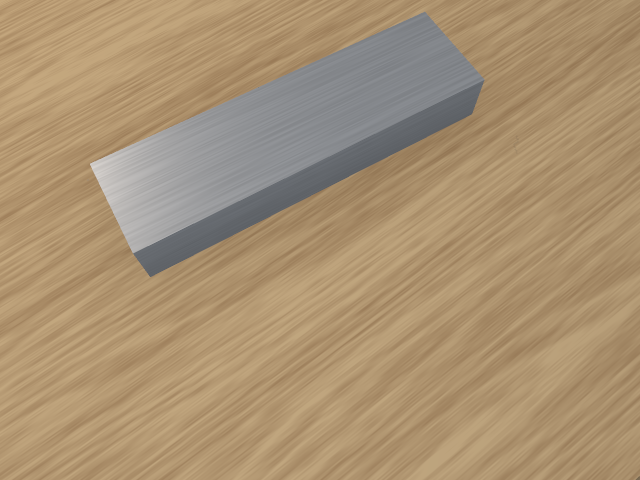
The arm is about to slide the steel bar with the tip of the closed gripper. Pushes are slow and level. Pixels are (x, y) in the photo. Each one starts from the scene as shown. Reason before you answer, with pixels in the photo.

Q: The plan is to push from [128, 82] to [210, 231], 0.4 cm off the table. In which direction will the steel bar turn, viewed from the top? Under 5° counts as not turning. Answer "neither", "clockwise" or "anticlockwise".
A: Center of mass: [294, 137]
Looking along the push, its line passes 4.9 cm right of the center of mass.
Pushing on the right turns it counterclockwise.
Answer: anticlockwise

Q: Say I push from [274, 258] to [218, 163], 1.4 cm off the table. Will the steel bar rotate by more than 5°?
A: Center of mass: [294, 137]
Looking along the push, its line passes 3.4 cm left of the center of mass.
Pushing on the left turns it clockwise.
Answer: Yes.
